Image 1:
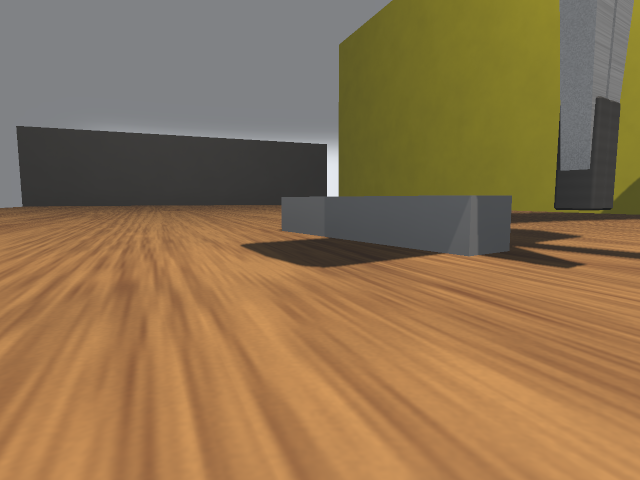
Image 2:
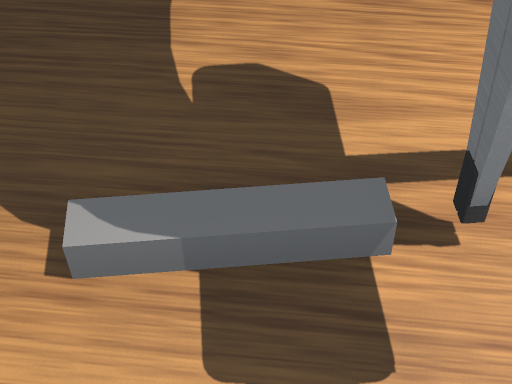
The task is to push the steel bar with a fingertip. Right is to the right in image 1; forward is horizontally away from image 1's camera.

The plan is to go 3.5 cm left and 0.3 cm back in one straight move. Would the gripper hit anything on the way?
No.
